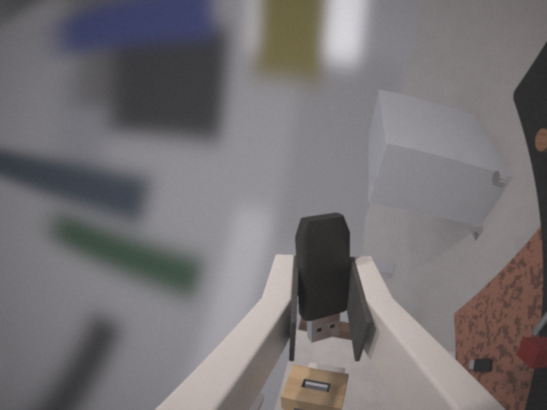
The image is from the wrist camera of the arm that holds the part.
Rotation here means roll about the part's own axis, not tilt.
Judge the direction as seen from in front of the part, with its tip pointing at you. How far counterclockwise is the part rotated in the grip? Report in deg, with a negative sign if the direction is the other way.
-20
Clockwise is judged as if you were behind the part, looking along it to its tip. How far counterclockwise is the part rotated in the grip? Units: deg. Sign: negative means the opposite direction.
20
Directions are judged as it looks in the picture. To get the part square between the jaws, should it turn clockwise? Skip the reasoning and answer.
yes
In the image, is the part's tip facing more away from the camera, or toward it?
away
